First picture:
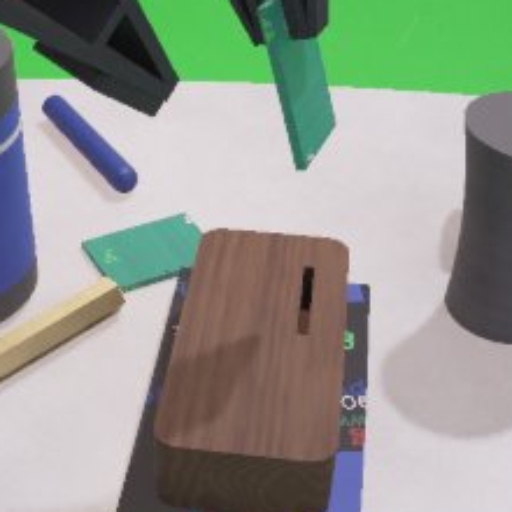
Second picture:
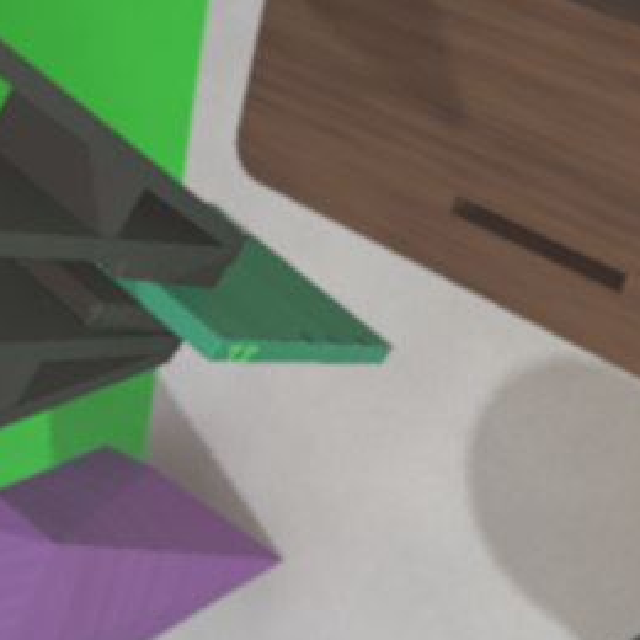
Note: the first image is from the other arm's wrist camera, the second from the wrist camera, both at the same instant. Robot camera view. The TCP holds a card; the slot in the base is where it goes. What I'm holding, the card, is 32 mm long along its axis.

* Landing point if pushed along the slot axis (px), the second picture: [524, 237]
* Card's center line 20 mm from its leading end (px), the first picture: [295, 51]
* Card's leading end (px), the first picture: [317, 147]
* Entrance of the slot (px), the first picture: [306, 299]
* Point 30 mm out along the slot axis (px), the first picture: [315, 183]
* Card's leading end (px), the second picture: [296, 281]
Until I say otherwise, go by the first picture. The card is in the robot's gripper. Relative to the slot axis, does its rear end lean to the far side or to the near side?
Far side
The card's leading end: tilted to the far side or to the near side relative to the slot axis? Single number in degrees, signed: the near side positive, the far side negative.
10
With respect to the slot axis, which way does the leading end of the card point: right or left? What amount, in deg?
Right, 15 degrees
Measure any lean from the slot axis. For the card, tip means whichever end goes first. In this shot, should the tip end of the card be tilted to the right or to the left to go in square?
It should be tilted to the left.
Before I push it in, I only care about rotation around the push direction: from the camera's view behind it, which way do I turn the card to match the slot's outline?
Counterclockwise
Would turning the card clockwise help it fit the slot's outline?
No.
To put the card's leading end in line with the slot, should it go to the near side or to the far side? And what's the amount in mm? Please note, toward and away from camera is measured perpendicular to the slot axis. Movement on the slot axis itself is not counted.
Far side, 1.6 mm
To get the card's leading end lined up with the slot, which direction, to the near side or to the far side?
Far side
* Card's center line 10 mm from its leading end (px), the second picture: [246, 275]
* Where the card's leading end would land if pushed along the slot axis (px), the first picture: [305, 303]
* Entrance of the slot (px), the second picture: [534, 242]
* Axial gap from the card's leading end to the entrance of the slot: 39.3 mm
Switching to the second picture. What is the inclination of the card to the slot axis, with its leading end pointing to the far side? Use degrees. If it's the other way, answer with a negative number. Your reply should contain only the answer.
16
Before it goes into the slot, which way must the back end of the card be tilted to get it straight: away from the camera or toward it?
The back end must be tilted 16° away from the camera.
